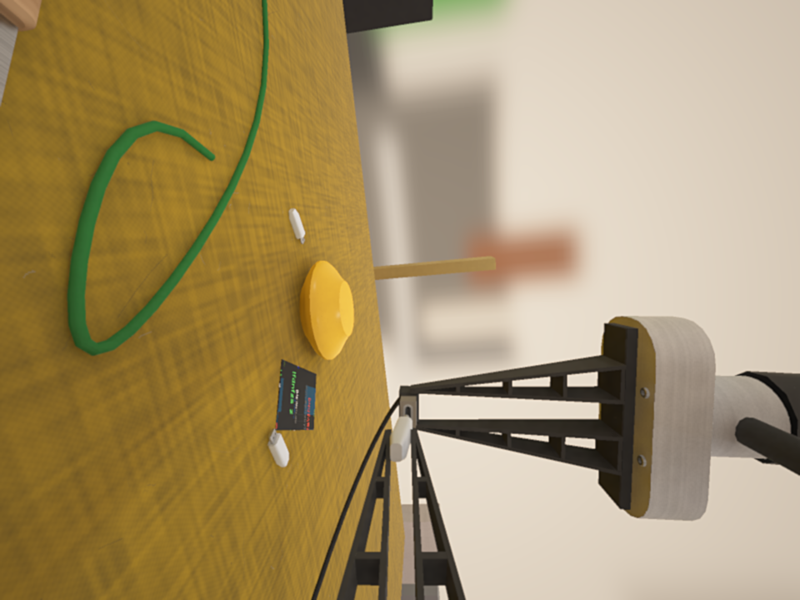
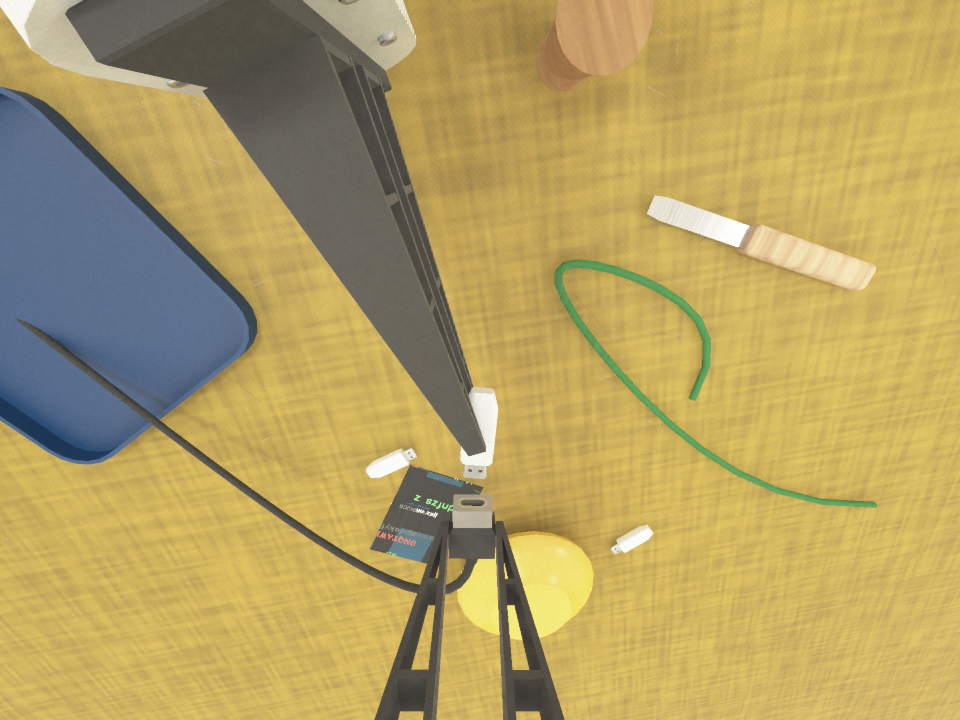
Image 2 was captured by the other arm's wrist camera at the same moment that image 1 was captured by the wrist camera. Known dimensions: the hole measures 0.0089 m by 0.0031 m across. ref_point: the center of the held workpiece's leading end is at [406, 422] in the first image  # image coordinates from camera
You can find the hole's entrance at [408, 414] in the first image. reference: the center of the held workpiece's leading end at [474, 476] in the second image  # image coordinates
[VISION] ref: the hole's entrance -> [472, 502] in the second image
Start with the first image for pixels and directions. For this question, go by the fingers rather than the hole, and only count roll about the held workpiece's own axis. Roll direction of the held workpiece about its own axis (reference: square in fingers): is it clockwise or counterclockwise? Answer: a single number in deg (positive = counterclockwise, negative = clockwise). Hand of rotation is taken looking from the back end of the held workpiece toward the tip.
-1
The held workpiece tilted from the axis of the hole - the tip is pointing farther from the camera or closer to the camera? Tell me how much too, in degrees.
Farther, 3°
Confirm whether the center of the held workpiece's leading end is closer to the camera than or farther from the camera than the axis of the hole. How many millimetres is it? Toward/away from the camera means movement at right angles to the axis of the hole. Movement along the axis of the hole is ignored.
Closer, 1 mm
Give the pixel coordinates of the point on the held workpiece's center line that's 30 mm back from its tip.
[397, 448]
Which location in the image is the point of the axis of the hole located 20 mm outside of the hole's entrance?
[406, 431]
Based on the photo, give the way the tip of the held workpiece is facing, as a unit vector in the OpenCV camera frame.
[0.14, 0.01, 0.99]
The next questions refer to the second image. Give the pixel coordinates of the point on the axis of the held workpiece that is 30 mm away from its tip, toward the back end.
[481, 400]
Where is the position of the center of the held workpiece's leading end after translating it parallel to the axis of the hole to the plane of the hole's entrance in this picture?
[474, 502]
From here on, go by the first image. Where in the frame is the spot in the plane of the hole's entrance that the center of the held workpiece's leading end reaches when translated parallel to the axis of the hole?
[407, 413]
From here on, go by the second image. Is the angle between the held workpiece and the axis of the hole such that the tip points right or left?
Left
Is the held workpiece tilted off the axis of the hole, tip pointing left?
Yes
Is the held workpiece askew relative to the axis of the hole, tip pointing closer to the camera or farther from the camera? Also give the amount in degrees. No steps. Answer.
Closer, 4°
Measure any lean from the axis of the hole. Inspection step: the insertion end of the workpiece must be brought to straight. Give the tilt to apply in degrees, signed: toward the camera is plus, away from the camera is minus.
-4°
